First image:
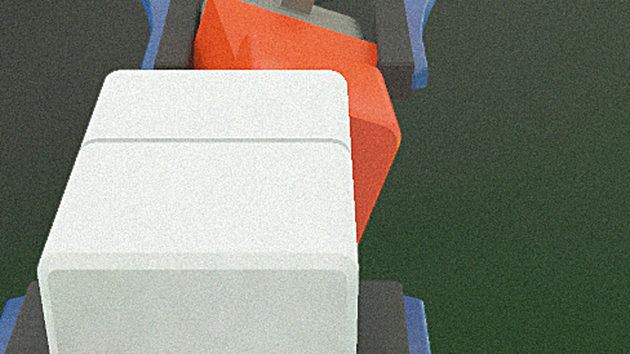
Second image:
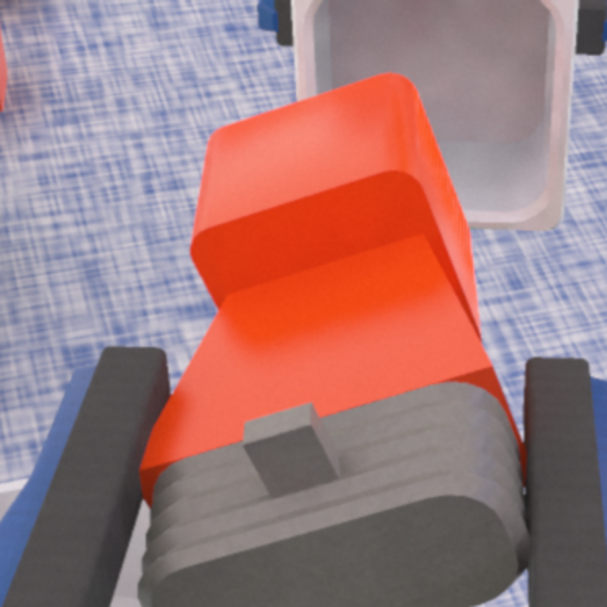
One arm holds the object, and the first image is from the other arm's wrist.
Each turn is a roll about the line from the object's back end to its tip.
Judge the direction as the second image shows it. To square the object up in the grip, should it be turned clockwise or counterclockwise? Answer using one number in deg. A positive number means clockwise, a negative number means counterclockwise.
19
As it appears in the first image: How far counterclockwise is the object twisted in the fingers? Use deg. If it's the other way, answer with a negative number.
-19
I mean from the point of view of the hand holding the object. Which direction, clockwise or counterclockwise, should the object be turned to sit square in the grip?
Clockwise
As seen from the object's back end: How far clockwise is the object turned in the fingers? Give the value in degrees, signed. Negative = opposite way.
-19
